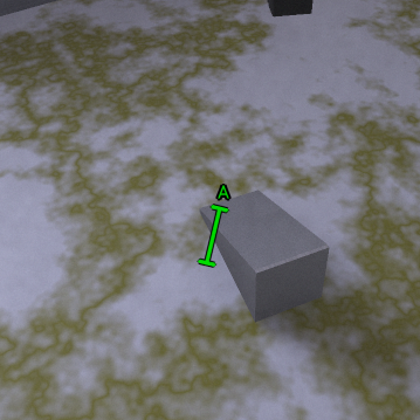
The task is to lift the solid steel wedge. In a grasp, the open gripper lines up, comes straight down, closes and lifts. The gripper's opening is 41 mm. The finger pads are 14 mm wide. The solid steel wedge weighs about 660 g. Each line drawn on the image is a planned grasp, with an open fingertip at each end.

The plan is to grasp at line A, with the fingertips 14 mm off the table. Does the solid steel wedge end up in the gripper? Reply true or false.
false
